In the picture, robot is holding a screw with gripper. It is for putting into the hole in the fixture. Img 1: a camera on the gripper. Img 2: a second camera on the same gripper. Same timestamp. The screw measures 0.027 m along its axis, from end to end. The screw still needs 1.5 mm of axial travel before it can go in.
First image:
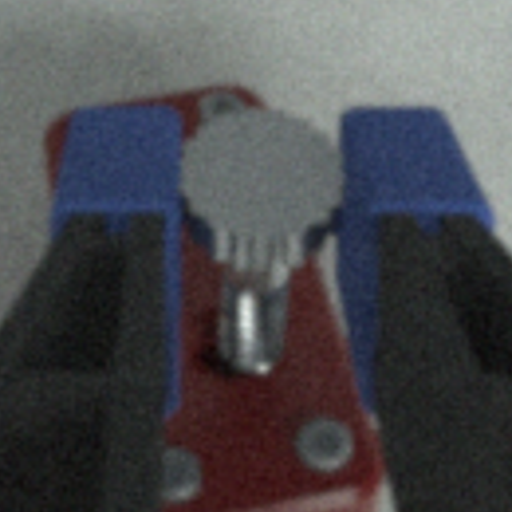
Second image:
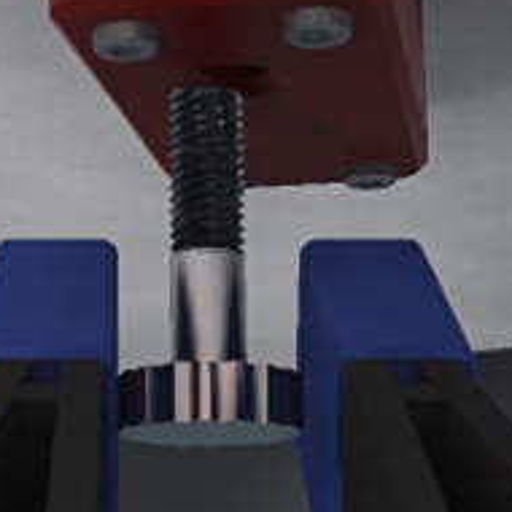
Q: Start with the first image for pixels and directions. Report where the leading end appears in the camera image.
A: (253, 346)
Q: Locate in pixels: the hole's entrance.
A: (228, 342)
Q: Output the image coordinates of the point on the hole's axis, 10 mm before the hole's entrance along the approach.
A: (230, 283)
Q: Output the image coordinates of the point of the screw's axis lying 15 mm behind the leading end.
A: (257, 254)
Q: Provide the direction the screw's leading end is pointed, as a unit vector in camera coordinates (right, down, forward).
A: [0.00, 0.69, 0.73]
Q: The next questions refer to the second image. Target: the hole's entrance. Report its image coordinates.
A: (233, 82)
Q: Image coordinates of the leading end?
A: (205, 94)
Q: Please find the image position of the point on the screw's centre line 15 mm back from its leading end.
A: (208, 280)
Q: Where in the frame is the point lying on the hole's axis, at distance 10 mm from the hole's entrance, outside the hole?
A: (235, 202)
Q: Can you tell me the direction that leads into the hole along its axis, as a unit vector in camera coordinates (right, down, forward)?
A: [0.00, -0.96, 0.28]
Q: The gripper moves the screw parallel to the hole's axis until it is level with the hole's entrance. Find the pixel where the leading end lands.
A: (205, 76)
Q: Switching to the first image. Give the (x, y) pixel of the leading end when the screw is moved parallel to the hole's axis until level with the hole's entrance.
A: (252, 355)
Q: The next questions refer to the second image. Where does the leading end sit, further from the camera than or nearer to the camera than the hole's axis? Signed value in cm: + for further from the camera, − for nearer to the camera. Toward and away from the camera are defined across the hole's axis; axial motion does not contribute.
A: -0.16
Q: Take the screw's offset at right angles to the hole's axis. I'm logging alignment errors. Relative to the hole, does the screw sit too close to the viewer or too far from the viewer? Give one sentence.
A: It sits too close to the viewer.
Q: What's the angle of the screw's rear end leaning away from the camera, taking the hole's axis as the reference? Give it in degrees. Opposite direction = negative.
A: 0
